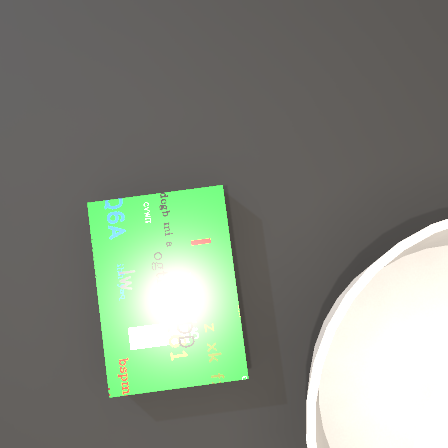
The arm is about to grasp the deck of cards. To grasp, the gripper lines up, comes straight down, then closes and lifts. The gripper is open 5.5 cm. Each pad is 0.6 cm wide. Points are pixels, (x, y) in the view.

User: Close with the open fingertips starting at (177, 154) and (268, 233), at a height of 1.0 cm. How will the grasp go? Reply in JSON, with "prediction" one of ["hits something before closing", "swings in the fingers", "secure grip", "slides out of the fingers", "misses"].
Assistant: {"prediction": "slides out of the fingers"}
